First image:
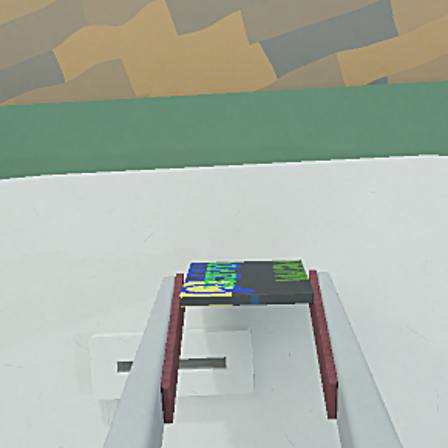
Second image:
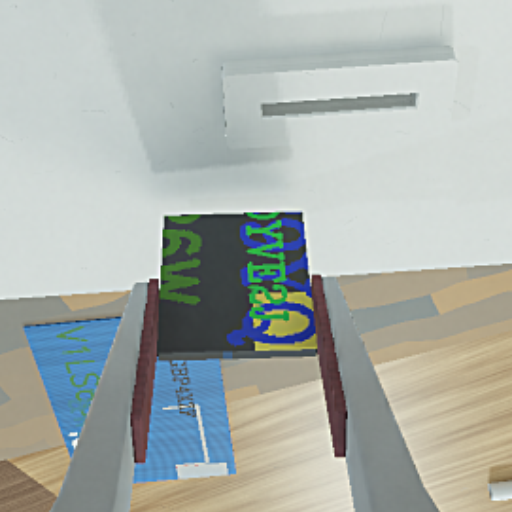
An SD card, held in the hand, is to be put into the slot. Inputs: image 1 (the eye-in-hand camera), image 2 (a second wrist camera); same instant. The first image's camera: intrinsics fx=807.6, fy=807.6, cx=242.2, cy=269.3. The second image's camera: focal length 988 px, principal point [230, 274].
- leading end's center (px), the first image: [245, 265]
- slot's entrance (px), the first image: [171, 365]
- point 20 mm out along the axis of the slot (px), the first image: [159, 391]
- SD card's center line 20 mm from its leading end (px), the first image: [246, 285]
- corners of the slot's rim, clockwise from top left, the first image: [116, 362], [225, 357], [226, 368], [117, 373]
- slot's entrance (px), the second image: [339, 106]
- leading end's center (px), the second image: [233, 217]
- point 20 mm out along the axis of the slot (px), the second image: [356, 190]
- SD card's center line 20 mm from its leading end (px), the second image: [235, 298]
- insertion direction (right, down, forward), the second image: [-0.05, -0.72, 0.69]
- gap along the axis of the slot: 0.6 mm
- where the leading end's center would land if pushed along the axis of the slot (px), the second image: [233, 214]
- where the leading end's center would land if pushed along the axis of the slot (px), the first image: [246, 265]

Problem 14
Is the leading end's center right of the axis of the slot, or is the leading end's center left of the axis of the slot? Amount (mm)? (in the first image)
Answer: 16.7 mm right

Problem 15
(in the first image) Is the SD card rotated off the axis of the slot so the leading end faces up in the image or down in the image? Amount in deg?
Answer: 3° up

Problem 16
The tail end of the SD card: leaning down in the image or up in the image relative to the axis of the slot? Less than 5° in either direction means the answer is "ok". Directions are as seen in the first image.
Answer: ok

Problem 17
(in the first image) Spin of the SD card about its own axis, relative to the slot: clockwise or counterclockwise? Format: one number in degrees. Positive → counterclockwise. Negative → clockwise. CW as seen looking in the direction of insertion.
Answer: -1

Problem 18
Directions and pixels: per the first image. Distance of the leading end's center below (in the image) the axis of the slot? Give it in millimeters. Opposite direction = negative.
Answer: -22.6

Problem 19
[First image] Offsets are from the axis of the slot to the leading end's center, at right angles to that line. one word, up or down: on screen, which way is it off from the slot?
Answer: up
